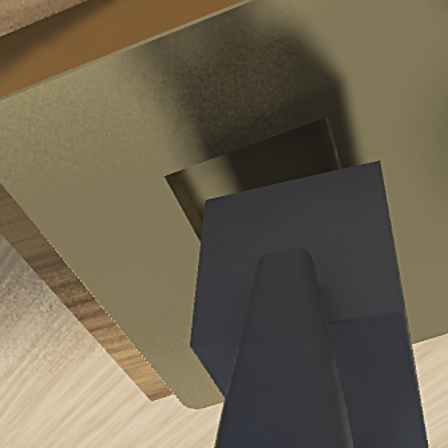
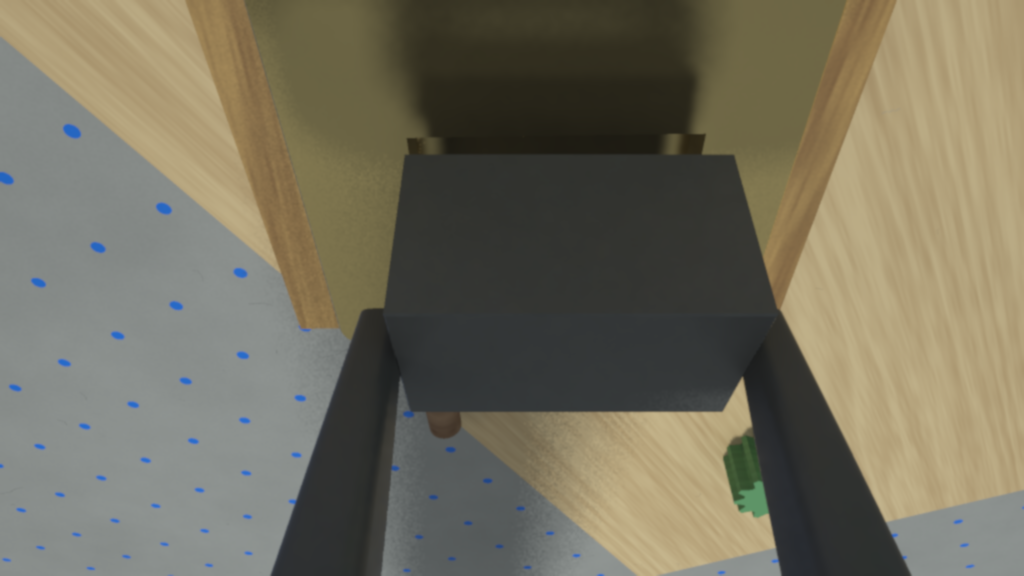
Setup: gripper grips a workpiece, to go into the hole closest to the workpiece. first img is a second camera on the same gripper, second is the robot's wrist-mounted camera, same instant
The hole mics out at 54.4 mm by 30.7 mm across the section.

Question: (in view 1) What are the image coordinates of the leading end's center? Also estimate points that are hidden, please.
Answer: (324, 284)

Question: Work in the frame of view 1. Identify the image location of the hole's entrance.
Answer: (287, 253)

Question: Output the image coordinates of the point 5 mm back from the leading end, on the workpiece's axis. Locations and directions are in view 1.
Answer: (325, 303)

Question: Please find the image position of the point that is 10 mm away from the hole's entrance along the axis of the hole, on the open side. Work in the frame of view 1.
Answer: (295, 286)

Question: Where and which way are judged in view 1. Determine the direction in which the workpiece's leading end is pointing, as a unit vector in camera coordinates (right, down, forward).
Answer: [0.00, -0.81, 0.59]

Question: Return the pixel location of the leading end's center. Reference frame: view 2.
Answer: (563, 215)

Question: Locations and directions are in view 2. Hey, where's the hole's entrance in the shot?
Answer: (553, 203)

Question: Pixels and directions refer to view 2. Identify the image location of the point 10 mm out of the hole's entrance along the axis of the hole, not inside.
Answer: (555, 236)

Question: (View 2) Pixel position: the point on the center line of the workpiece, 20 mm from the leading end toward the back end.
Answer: (569, 306)

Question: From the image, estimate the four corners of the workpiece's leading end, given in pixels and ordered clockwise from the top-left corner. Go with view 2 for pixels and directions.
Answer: (404, 153), (733, 153), (694, 266), (424, 266)

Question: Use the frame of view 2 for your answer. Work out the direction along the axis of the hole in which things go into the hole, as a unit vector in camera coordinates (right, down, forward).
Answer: [0.00, -0.70, 0.71]

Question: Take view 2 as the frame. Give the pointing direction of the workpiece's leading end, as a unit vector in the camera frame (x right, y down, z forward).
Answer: [0.00, -0.81, 0.59]

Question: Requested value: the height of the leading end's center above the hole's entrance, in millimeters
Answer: 10.8 mm

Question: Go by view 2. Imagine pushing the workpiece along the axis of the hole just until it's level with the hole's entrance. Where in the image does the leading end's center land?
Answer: (560, 180)

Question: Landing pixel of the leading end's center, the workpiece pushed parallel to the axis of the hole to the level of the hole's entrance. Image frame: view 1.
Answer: (313, 248)

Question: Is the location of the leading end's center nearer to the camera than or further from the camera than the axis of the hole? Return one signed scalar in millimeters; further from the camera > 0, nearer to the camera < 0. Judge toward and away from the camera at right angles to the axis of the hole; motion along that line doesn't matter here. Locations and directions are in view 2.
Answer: -5.4

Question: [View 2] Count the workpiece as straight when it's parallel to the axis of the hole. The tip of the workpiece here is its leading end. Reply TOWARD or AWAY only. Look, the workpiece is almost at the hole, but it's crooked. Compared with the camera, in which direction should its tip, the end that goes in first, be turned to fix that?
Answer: AWAY

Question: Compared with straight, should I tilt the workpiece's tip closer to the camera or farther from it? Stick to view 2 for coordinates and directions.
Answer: Farther from the camera.

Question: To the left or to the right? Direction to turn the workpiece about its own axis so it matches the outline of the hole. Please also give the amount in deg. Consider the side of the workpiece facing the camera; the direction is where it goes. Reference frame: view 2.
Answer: left, 1°

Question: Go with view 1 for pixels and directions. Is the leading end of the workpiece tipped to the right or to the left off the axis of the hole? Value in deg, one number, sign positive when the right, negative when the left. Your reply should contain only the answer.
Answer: 9
